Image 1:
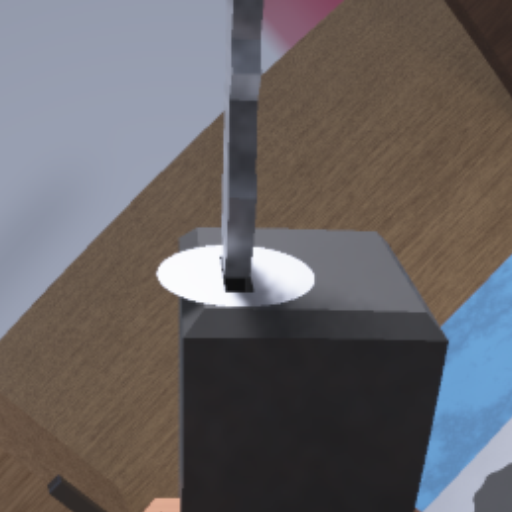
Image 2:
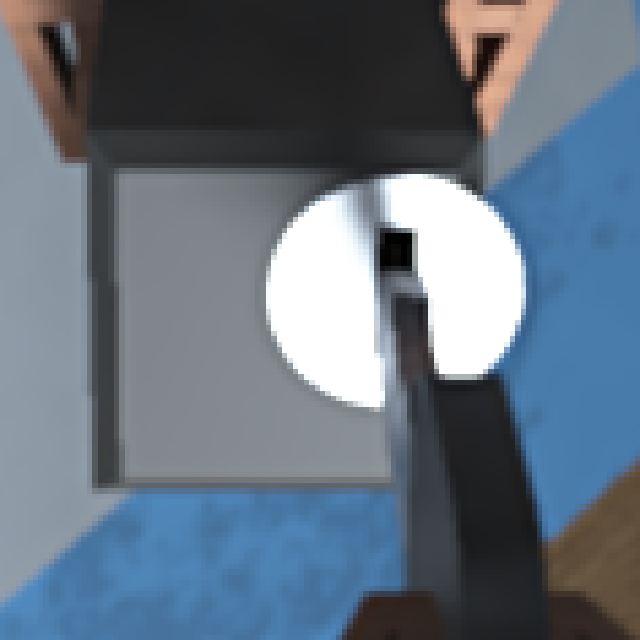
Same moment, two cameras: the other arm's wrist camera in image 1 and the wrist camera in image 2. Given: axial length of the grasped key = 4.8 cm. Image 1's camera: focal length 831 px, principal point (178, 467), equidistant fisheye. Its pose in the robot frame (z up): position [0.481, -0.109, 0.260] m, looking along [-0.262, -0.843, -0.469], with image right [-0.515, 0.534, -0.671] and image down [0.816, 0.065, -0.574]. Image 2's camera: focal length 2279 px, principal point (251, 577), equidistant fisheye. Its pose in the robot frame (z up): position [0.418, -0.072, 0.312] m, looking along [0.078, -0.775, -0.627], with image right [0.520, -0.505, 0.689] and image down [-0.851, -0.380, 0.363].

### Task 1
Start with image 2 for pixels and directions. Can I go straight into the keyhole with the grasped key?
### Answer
Yes. It's lined up and straight, so push it straight in.
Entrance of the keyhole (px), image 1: (236, 273)
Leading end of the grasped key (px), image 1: (236, 272)
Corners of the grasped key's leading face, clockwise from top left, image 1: (222, 267), (247, 267), (250, 277), (224, 277)
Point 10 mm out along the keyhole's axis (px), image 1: (239, 165)
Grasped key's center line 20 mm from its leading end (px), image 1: (243, 47)
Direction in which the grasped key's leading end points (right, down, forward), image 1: [0.00, 0.80, 0.59]
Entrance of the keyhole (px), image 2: (395, 293)
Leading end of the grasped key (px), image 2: (396, 294)
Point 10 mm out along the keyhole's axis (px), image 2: (410, 372)
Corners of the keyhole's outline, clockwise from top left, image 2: (376, 225), (421, 225), (414, 358), (370, 358)
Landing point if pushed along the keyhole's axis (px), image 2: (395, 293)
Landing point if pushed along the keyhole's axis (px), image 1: (236, 273)
